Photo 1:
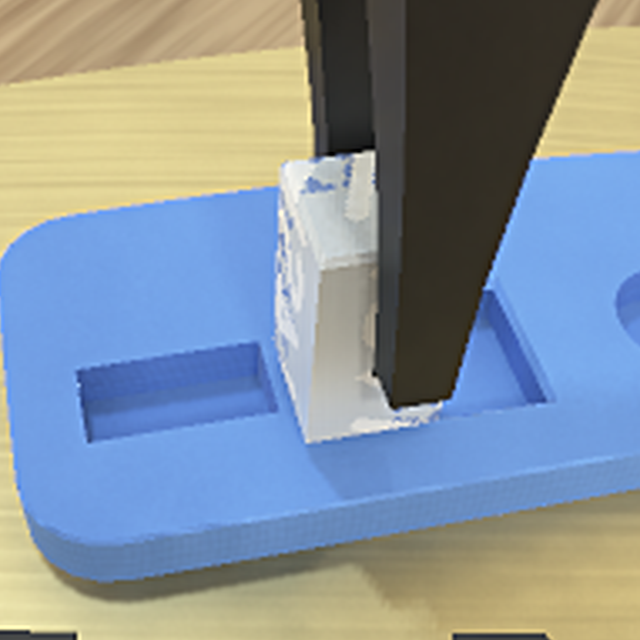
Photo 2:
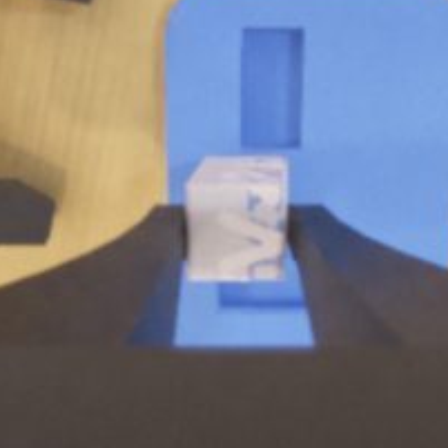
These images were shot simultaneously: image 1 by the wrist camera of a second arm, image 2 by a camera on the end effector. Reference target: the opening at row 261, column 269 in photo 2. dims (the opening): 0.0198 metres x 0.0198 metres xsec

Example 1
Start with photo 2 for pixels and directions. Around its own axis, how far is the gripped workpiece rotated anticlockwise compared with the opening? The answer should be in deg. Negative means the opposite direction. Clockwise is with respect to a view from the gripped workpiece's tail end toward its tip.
+1
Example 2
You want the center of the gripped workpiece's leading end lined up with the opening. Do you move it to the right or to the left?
right
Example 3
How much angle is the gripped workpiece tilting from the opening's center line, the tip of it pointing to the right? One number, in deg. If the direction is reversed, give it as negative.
+3
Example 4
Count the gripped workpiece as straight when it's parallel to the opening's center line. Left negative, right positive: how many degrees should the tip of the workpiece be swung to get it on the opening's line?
-3°
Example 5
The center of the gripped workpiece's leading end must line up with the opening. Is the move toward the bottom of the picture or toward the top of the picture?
down
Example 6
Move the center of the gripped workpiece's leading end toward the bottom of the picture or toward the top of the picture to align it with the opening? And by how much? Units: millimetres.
13.2 mm down
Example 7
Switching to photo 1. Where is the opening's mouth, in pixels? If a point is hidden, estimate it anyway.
[446, 349]
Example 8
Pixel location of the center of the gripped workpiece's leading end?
[353, 383]
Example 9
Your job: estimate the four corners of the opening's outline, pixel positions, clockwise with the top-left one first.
[348, 303], [494, 284], [549, 397], [392, 422]
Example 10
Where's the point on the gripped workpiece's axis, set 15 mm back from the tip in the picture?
[365, 296]
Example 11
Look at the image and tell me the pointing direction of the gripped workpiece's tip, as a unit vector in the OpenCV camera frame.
[-0.01, 0.54, 0.84]
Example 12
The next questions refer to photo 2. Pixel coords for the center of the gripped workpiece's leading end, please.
[246, 197]
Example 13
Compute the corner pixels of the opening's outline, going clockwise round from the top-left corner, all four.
[219, 211], [321, 212], [319, 310], [219, 309]
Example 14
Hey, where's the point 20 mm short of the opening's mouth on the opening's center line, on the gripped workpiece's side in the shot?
[270, 293]
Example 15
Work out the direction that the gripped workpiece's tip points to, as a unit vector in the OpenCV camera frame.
[0.09, -0.23, 0.97]
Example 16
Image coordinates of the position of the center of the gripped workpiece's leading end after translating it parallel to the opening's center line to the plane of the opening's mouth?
[247, 195]
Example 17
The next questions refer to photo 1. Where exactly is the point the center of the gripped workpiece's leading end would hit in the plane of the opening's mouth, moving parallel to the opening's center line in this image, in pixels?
[352, 392]
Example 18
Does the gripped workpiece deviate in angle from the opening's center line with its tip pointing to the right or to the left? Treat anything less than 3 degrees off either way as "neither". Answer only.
neither
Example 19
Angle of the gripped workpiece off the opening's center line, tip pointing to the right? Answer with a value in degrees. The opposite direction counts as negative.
-1
